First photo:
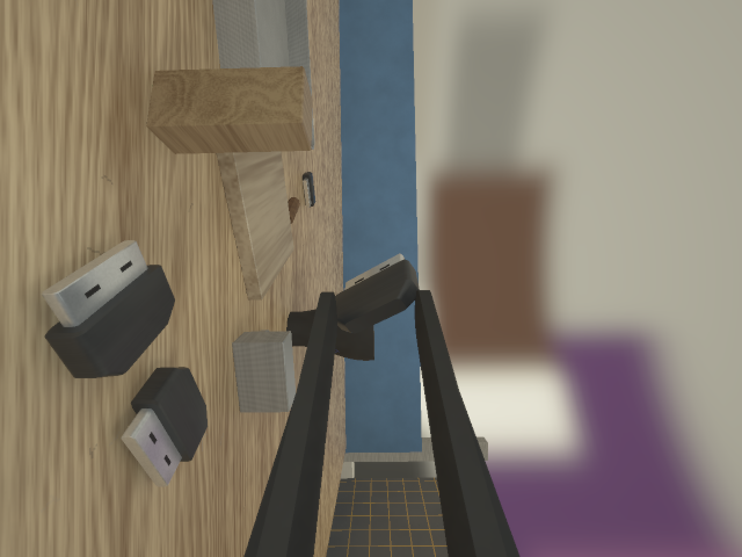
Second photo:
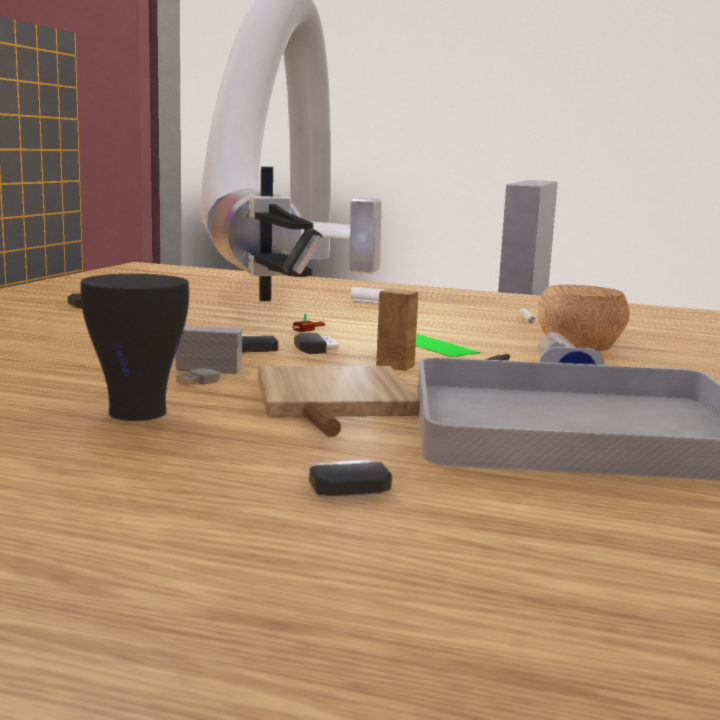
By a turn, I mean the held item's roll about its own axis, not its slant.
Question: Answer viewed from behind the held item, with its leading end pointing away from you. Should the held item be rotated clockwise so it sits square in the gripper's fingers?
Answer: yes
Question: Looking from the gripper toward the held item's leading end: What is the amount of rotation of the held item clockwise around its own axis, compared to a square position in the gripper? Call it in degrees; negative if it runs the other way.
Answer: -31.6
